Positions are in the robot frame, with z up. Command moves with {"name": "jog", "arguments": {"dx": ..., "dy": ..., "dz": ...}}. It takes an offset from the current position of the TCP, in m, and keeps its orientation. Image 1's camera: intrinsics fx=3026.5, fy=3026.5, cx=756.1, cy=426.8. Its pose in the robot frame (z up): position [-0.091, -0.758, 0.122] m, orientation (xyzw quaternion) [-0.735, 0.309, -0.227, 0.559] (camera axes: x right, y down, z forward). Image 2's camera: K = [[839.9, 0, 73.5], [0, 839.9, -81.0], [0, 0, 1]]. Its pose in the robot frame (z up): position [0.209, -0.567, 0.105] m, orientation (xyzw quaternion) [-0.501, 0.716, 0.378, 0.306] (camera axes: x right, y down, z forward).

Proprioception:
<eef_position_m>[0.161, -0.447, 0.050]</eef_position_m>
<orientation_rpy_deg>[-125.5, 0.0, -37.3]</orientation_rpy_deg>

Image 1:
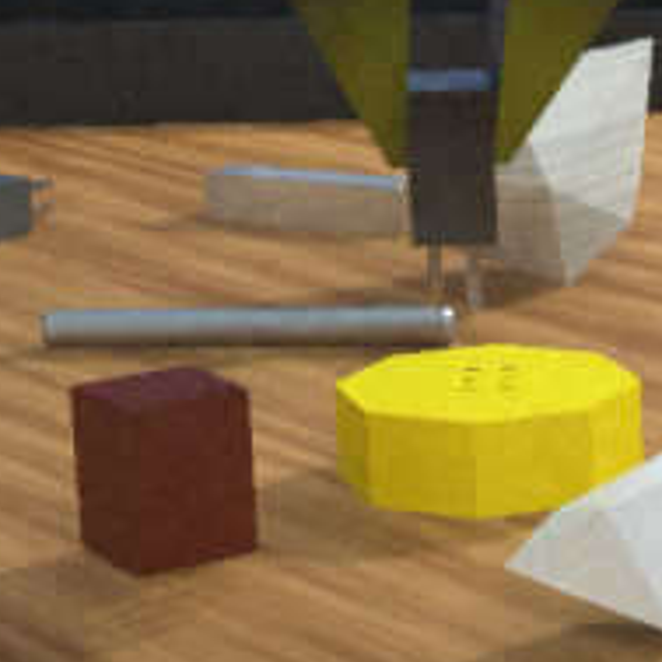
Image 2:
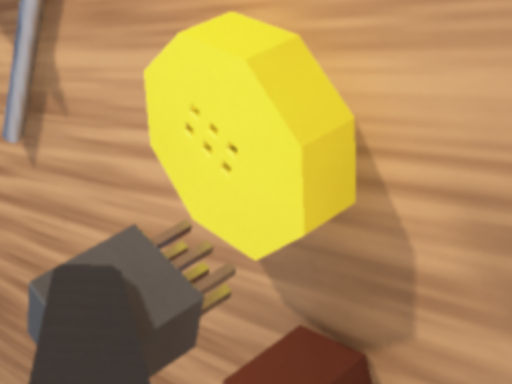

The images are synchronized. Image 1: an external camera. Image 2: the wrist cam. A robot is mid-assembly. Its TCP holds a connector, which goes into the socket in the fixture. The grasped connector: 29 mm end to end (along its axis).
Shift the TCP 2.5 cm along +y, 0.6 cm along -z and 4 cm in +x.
{"name": "jog", "arguments": {"dx": 0.040, "dy": 0.025, "dz": -0.006}}
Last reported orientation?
[-125.5, 0.0, -37.3]
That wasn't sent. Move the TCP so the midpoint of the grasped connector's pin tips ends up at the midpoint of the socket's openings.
{"name": "jog", "arguments": {"dx": 0.014, "dy": 0.011, "dz": -0.015}}
